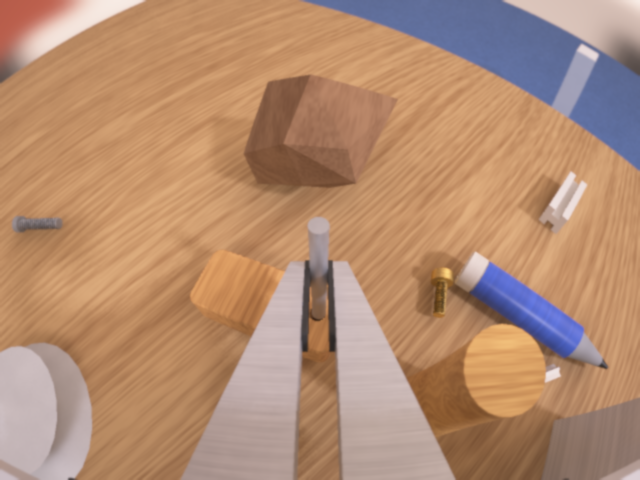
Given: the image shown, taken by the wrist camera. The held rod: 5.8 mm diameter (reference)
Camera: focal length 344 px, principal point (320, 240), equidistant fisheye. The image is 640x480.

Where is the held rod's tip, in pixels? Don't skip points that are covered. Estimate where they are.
(319, 312)
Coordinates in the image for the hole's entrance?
(317, 313)
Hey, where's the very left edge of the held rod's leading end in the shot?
(312, 313)
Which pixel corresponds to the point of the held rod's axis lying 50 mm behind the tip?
(318, 244)
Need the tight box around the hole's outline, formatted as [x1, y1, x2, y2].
[309, 306, 325, 320]
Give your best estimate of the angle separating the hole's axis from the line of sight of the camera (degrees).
21°
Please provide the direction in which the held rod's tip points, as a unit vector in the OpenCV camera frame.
[0.00, 0.57, 0.82]
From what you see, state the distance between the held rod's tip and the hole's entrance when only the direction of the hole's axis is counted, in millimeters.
1.6 mm
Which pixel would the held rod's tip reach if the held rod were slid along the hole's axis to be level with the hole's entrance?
(319, 314)
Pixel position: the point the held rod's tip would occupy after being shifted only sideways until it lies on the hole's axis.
(317, 312)
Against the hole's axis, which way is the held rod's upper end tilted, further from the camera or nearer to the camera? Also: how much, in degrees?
further, 2°
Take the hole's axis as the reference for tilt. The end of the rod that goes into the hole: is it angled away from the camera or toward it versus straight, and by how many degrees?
Toward the camera, 2°
